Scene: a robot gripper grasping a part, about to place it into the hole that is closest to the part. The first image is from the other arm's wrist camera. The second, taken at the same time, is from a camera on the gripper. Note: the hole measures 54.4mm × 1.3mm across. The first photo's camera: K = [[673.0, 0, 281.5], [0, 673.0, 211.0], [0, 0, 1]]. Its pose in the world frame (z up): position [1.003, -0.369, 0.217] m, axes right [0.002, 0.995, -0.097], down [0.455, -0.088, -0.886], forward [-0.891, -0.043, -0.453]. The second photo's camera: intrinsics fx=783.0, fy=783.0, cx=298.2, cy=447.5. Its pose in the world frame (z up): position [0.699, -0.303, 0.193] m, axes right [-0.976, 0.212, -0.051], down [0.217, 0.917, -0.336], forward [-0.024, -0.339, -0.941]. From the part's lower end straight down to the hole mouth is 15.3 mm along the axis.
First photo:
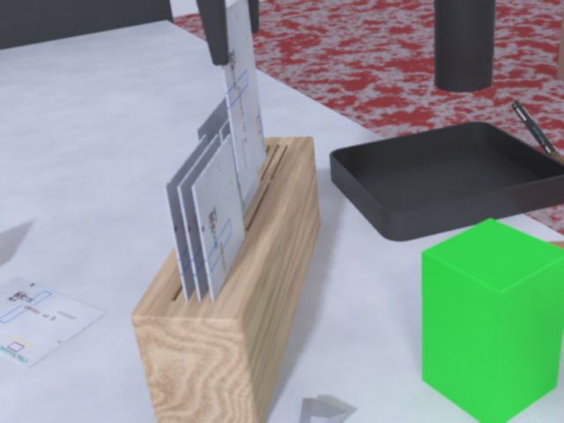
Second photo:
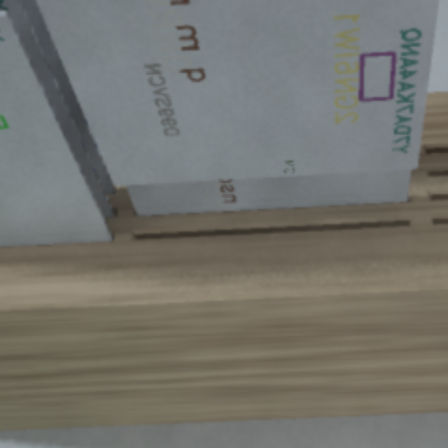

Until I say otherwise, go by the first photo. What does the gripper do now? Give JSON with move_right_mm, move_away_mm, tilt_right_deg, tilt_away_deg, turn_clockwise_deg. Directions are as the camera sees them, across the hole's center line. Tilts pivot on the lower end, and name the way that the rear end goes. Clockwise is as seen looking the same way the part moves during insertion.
{"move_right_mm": 0.0, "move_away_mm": -0.1, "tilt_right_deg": 0, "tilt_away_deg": 0, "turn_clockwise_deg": 0}
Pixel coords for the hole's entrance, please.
[258, 205]
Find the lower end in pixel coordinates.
[254, 178]
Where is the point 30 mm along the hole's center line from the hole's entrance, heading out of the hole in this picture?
[251, 151]
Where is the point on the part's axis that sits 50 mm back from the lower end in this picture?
[242, 82]
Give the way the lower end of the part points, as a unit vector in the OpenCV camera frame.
[0.10, 0.89, 0.45]
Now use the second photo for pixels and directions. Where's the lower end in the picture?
[264, 176]
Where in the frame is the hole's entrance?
[271, 228]
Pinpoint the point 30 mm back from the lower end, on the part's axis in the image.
[244, 35]
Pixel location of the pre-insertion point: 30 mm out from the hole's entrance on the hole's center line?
[255, 115]
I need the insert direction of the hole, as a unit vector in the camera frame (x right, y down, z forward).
[0.05, 0.34, 0.94]
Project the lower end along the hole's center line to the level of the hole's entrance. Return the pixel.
[271, 227]
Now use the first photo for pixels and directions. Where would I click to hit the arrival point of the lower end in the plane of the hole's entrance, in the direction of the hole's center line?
[258, 205]
